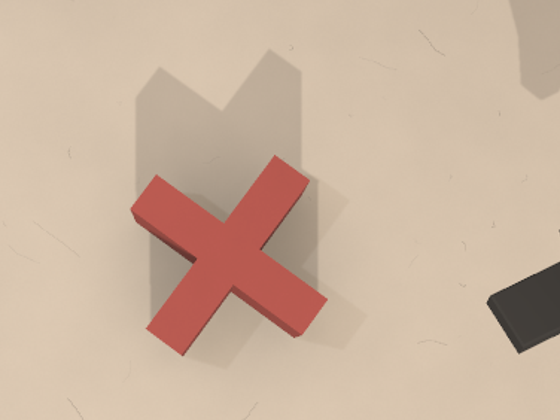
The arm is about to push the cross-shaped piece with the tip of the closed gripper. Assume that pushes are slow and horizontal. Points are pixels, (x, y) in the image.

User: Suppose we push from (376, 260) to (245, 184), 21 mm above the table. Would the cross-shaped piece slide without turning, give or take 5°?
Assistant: No
